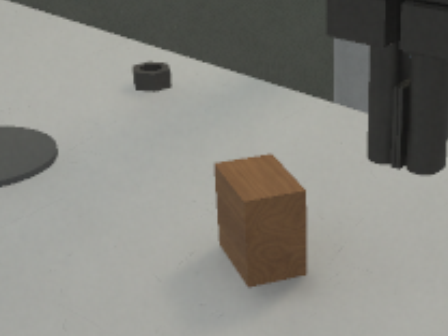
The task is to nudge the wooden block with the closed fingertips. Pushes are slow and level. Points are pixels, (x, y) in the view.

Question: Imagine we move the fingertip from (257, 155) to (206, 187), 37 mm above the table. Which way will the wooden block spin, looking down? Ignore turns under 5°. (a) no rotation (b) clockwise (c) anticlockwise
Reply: c

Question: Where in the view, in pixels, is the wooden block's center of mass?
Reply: (260, 218)

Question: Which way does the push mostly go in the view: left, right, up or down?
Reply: left
